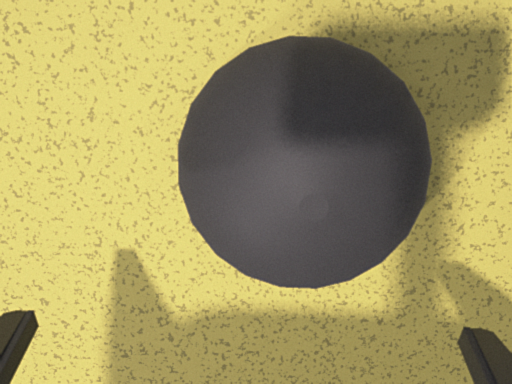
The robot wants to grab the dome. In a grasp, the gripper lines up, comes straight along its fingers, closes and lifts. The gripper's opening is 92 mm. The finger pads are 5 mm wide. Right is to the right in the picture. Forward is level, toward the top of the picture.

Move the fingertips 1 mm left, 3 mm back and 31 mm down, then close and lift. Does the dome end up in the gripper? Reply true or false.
false

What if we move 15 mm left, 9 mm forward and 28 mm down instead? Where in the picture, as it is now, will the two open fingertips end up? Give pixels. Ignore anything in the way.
[23, 228] and [367, 242]
